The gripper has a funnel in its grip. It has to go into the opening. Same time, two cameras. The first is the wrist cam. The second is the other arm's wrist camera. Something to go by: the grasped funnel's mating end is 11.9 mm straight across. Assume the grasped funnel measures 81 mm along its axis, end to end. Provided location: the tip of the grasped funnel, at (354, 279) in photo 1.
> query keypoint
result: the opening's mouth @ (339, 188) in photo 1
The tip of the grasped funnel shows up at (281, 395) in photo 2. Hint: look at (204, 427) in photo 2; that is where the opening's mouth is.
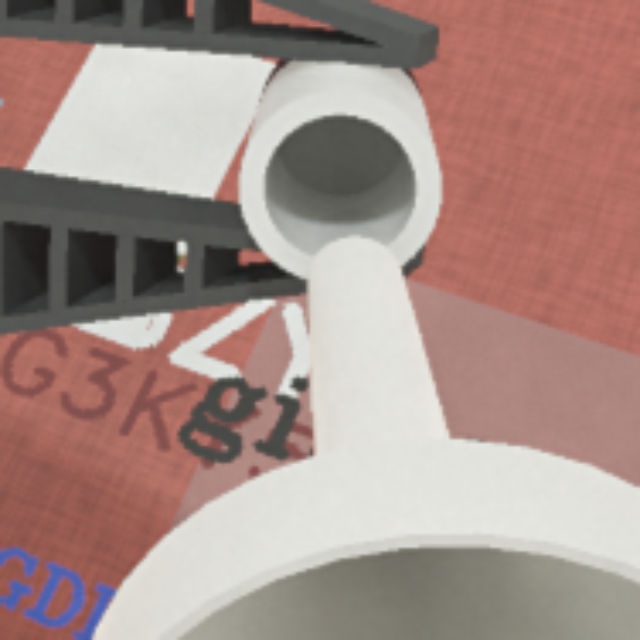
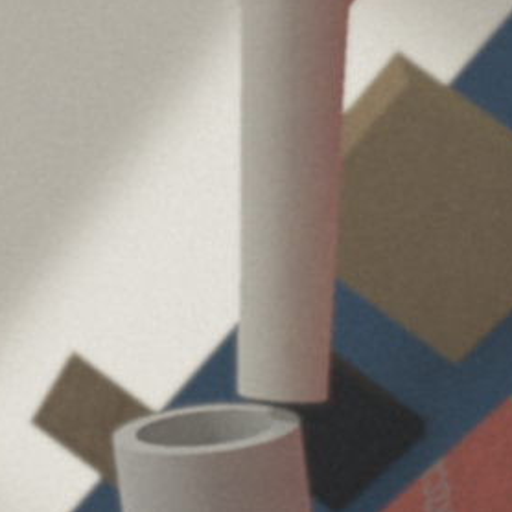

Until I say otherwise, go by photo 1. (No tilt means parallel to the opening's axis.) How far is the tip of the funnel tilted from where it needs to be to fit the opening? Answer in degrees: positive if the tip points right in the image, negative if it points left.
-3.9°
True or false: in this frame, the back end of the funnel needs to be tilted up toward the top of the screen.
True
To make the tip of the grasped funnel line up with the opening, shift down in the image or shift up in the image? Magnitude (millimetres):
up, 8.9 mm
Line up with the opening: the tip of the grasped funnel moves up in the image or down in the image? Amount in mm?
up, 8.9 mm
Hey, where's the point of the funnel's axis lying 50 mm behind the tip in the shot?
(400, 564)
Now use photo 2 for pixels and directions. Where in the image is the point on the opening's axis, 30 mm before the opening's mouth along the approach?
(169, 158)
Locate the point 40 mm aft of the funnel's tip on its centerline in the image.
(293, 38)
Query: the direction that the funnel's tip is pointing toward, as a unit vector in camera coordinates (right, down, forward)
[-0.04, 1.00, -0.01]
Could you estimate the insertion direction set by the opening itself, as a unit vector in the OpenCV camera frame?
[0.13, 0.99, 0.04]
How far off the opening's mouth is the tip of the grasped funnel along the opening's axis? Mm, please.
2.2 mm
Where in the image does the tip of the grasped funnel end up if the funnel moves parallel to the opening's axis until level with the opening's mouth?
(284, 414)
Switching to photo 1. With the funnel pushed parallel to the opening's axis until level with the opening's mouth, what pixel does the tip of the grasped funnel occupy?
(354, 274)
